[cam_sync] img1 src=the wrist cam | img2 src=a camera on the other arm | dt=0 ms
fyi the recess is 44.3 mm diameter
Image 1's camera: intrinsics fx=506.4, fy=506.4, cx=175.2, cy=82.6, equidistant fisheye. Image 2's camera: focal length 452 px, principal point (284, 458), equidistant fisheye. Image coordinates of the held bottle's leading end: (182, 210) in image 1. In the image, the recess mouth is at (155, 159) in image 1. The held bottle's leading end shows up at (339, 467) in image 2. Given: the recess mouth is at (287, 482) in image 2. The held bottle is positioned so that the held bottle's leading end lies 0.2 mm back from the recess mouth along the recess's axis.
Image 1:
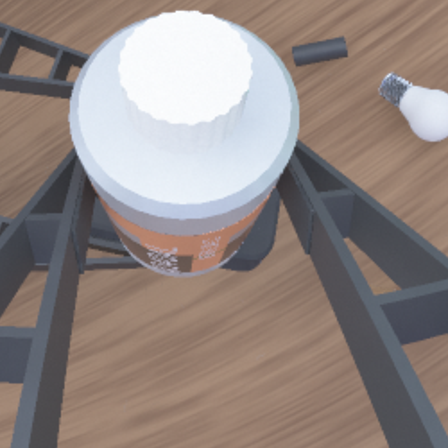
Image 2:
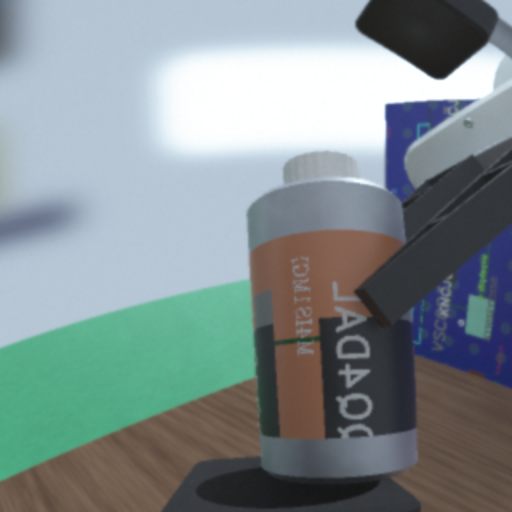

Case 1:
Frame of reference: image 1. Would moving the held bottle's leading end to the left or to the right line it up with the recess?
left
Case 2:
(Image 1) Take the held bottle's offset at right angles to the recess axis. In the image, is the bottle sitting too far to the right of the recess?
Yes
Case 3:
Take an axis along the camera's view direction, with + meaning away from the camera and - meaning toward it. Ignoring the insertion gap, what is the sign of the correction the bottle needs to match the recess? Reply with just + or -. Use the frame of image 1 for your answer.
+
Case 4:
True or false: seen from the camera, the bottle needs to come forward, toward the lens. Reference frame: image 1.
False
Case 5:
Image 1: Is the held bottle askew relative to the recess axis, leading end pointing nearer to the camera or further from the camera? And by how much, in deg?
0 deg
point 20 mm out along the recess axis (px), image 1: (152, 133)
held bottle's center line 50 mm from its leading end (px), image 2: (329, 281)
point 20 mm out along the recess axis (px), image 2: (282, 398)
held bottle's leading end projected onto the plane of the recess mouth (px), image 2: (339, 468)
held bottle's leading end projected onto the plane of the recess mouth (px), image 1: (182, 210)
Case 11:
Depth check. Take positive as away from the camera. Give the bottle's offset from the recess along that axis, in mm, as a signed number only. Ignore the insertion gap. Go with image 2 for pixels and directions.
+14
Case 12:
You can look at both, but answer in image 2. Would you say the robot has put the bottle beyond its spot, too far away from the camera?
Yes
